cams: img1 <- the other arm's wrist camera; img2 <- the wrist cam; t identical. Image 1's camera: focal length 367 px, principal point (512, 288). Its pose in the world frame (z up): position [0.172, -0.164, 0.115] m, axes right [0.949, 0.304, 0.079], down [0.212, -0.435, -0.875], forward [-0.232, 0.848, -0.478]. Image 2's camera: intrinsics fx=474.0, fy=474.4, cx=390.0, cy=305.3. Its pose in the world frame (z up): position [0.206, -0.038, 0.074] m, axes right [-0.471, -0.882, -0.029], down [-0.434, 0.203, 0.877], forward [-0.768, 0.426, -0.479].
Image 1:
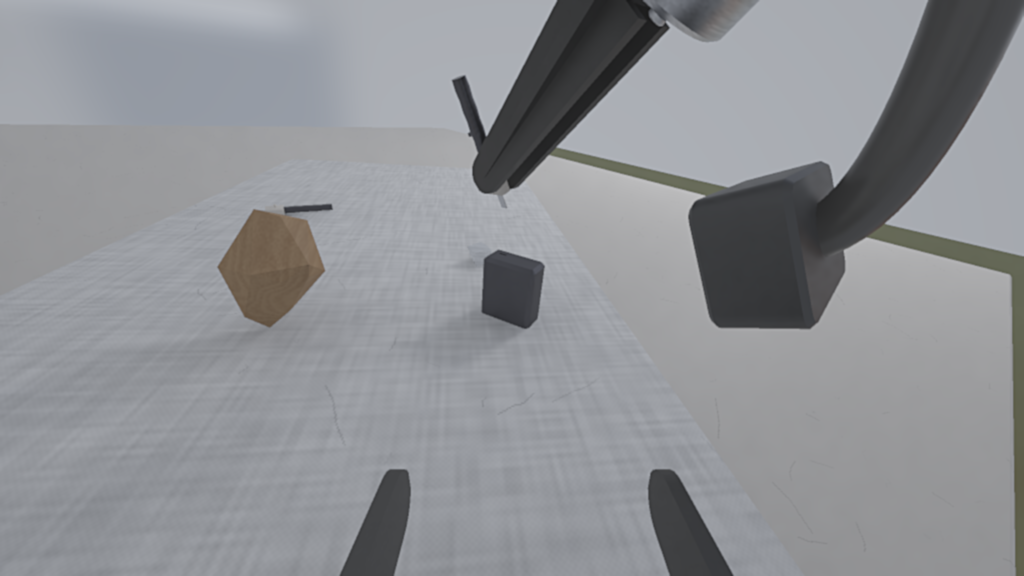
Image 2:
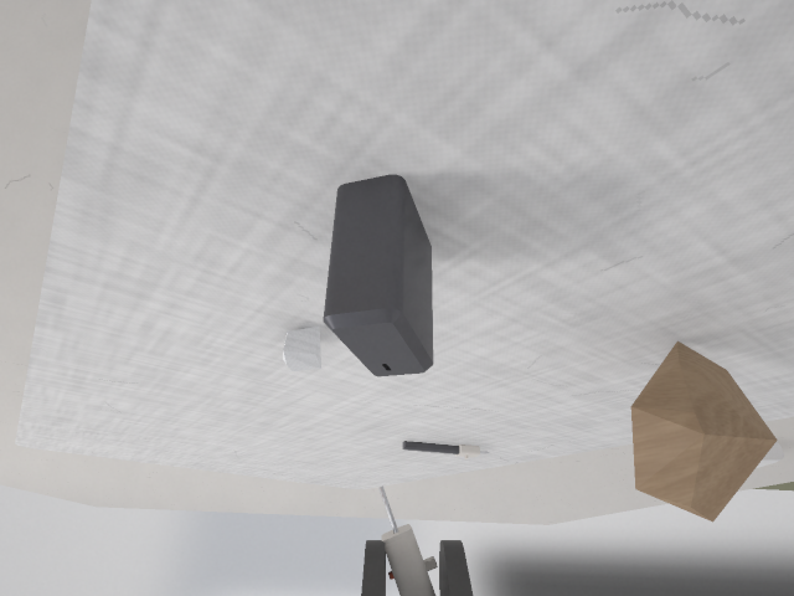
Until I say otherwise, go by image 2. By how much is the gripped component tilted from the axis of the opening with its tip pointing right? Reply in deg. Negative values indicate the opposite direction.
-22

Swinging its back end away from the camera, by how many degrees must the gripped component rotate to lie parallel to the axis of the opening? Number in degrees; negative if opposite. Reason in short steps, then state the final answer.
If it were straight, the gripped component would be seen about 82° from end-on
It's seen about 91° from end-on
Its back end leans 91 - 82 = 9° away from the camera, so its tip points toward the camera
Answer: -9

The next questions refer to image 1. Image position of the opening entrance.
(502, 254)

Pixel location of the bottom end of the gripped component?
(504, 207)

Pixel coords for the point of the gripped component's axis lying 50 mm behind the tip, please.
(468, 106)

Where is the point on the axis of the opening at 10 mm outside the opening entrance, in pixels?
(504, 236)

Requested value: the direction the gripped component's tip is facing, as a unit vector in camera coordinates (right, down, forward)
[0.30, 0.75, 0.59]

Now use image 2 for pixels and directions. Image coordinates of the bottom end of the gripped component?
(380, 486)

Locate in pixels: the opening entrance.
(386, 367)

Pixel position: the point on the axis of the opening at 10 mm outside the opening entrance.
(385, 410)

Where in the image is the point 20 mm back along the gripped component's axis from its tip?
(416, 591)

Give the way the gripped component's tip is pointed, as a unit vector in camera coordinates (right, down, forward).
[-0.35, -0.88, 0.32]

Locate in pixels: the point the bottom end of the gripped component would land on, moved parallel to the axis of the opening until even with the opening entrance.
(385, 370)

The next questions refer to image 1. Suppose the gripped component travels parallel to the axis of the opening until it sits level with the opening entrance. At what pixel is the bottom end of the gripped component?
(501, 253)
